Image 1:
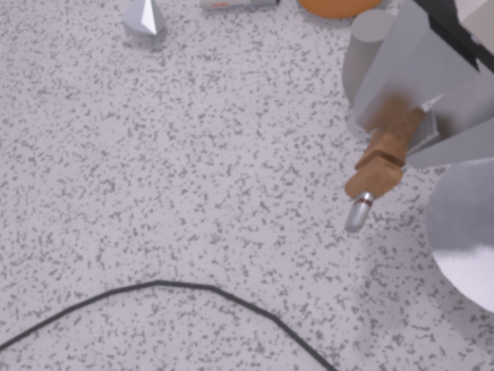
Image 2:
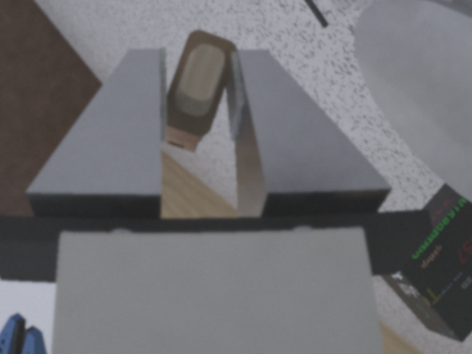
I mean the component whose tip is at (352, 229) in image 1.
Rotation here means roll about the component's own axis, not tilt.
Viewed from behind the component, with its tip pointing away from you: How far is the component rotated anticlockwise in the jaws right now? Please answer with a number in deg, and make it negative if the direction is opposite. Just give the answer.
-20
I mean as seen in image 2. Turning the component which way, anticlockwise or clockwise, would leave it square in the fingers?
anticlockwise
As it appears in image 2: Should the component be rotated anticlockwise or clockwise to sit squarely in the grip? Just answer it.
anticlockwise
